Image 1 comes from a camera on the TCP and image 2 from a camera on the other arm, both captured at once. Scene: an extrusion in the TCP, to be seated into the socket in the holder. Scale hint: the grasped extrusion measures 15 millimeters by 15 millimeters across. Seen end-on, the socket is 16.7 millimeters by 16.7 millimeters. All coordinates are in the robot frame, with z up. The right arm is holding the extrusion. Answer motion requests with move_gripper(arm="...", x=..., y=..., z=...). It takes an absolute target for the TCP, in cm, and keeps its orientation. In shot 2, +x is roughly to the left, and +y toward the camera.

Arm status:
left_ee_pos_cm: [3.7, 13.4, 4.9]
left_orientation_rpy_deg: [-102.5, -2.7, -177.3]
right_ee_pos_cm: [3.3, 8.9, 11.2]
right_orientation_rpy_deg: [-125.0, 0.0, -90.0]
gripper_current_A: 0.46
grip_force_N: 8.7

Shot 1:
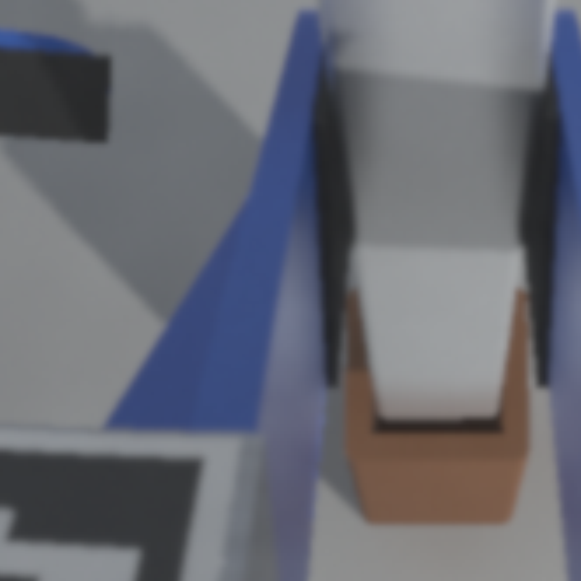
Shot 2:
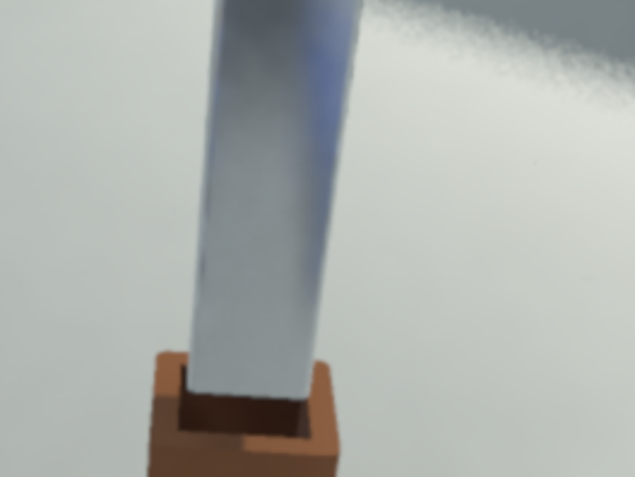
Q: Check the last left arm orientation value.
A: [-102.5, -2.7, -177.3]
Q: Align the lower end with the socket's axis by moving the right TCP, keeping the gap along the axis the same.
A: move_gripper(arm="right", x=3.3, y=8.9, z=11.2)
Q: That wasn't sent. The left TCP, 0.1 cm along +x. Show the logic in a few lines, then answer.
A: Now at [3.7, 13.4, 4.9]
Move by [0.1, 0.0, 0.0]
x: 3.7 + 0.1 = 3.8
y: 13.4 + 0.0 = 13.4
z: 4.9 + 0.0 = 4.9
Final answer: move_gripper(arm="left", x=3.8, y=13.4, z=4.9)
